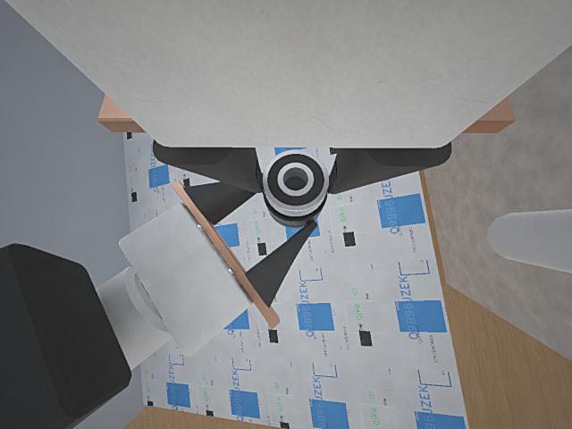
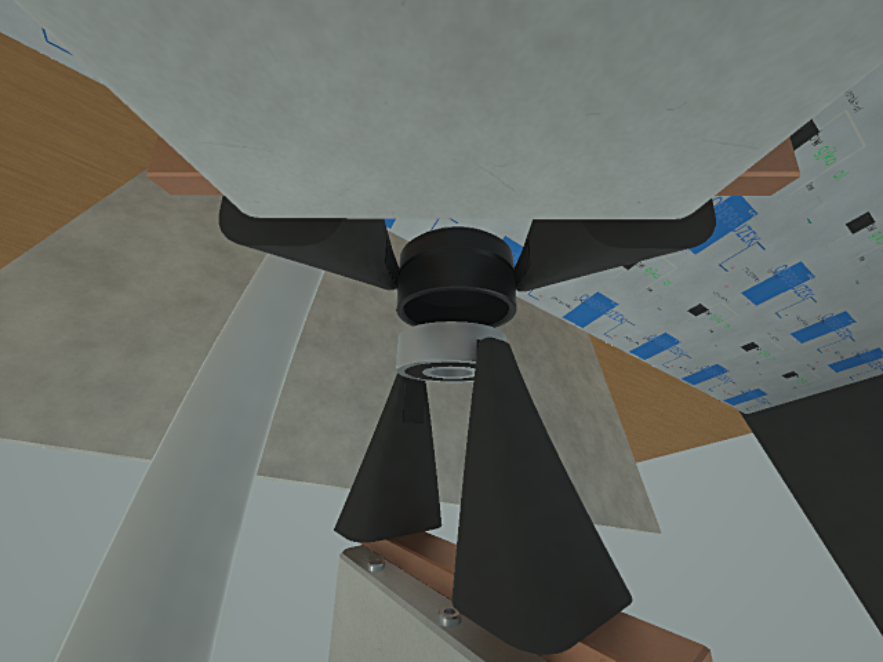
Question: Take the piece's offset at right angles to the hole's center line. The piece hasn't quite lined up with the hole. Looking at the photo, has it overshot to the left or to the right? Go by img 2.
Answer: It has overshot to the left.
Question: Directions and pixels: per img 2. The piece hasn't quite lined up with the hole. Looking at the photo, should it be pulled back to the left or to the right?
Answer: It should be pulled back to the right.
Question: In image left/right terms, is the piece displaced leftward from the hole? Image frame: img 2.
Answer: Yes
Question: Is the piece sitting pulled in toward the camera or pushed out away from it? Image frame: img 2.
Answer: Pulled in toward the camera, 1.4 mm.
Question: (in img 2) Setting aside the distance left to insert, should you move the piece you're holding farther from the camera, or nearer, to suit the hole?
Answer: Farther
